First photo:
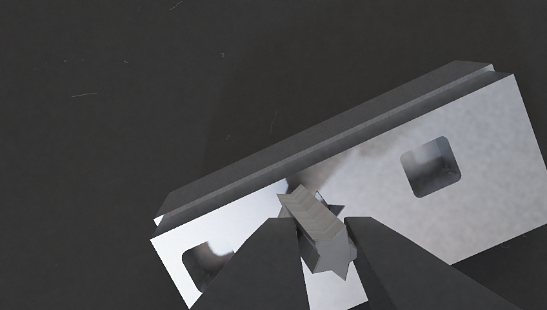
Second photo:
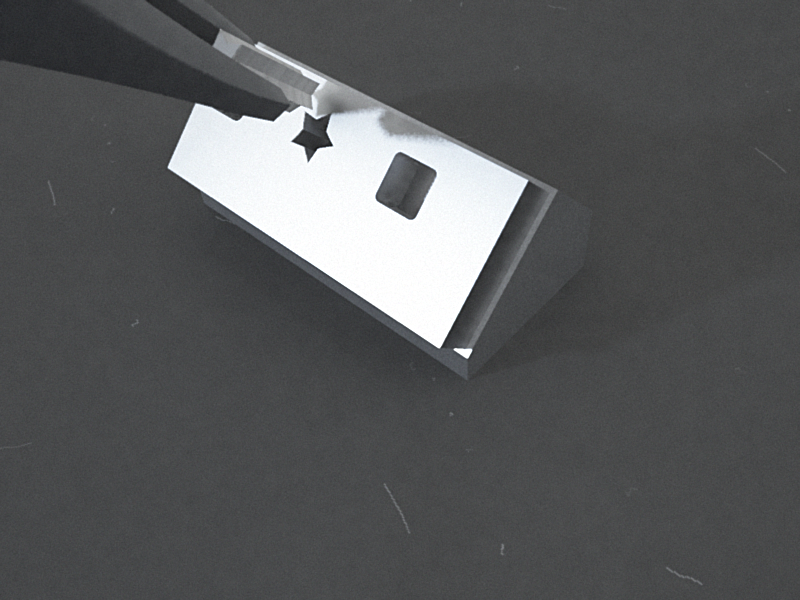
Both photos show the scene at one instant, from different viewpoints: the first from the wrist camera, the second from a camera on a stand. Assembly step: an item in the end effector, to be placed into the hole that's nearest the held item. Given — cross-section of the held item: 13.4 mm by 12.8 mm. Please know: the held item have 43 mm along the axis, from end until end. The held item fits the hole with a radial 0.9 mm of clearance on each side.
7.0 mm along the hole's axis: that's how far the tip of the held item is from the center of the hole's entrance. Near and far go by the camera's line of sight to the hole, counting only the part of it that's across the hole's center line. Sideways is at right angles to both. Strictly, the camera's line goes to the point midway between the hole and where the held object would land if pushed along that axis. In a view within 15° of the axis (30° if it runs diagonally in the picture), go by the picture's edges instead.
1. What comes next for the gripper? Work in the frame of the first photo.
Swing the item's back end 10° to the left, pivoting on its tip. Roll it 25° anticlockwise, as seen from its back end. Move the item 6.9 mm to the right and 8.9 mm further from the camera. Then slide it straight in.
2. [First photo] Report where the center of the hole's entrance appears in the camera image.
(319, 217)
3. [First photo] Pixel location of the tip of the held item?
(294, 205)
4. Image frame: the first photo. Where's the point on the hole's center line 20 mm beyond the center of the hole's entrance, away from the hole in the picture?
(328, 241)
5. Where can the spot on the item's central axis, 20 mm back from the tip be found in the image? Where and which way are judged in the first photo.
(310, 224)
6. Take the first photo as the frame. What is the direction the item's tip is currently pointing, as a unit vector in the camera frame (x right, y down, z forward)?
[-0.19, -0.16, 0.97]
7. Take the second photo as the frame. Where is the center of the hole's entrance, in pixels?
(313, 135)
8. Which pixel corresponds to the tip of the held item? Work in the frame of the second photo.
(301, 93)
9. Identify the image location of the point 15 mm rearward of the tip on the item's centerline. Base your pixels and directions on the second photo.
(276, 81)
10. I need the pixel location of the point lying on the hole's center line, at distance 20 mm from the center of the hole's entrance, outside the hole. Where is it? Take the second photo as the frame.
(272, 117)
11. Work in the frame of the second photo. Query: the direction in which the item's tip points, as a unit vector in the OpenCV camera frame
[0.38, -0.01, 0.92]
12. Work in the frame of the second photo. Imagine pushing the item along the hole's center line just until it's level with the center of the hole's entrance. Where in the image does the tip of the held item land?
(315, 100)
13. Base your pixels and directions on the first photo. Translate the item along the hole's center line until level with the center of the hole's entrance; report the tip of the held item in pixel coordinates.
(292, 198)
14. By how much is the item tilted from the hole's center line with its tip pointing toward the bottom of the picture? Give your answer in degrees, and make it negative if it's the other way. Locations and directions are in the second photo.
-1
